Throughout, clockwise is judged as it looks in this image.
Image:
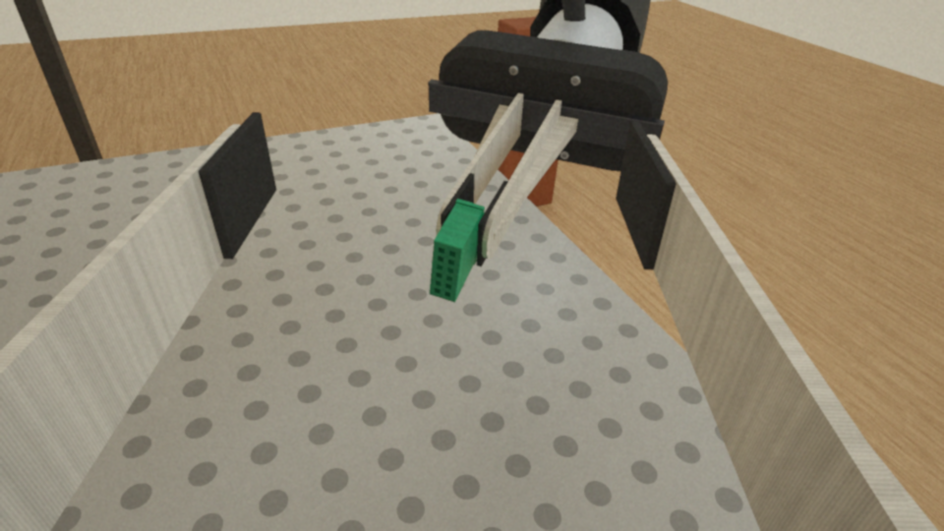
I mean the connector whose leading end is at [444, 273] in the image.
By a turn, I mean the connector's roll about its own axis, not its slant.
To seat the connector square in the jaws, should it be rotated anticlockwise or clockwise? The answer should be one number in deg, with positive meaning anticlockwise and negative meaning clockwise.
5.2
